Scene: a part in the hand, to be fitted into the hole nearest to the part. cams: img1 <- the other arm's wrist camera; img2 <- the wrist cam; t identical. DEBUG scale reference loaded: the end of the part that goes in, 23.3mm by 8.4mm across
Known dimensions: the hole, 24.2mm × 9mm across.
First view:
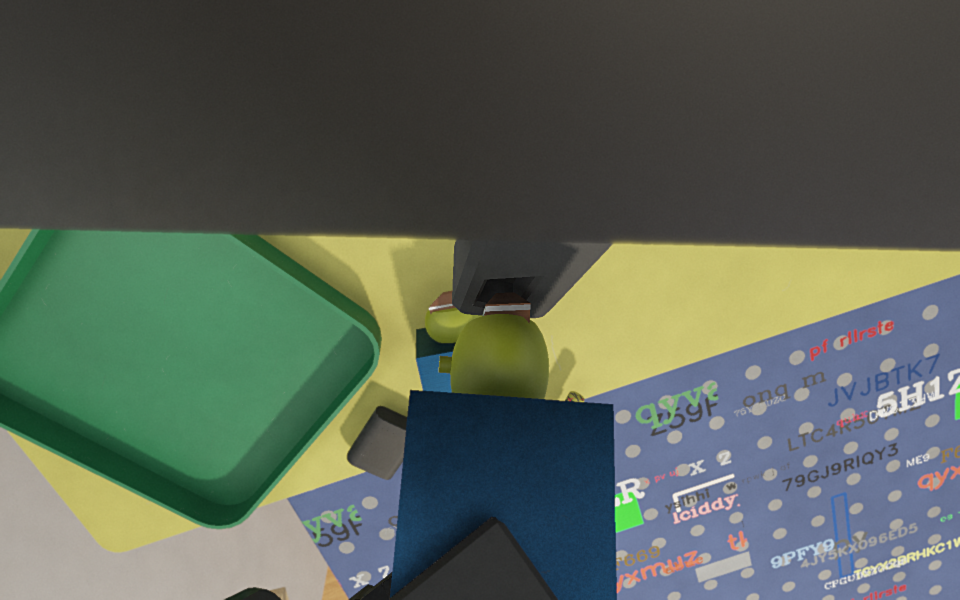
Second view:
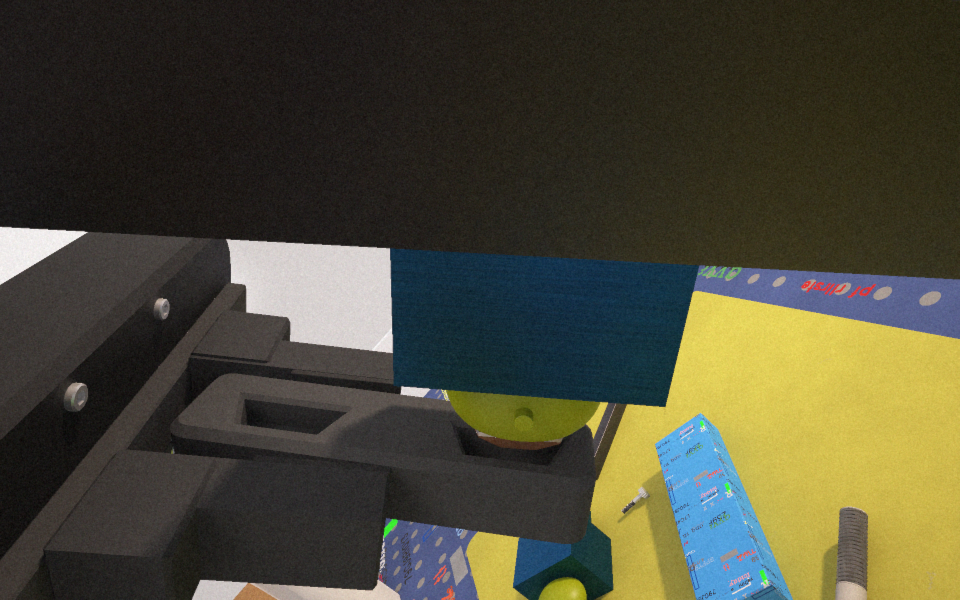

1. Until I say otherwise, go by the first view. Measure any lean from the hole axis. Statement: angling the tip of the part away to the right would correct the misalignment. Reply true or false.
false

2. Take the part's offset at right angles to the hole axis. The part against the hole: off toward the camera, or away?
away

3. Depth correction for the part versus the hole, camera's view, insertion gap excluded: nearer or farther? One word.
nearer

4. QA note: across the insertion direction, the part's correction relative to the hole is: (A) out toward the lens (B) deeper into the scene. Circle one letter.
A

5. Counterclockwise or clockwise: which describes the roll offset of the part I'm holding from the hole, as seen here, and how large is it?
Counterclockwise, 3.3°.

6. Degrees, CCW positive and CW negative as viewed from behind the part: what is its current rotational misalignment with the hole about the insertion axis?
3.3°

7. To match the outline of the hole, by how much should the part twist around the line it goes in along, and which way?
Clockwise, 3.3°.
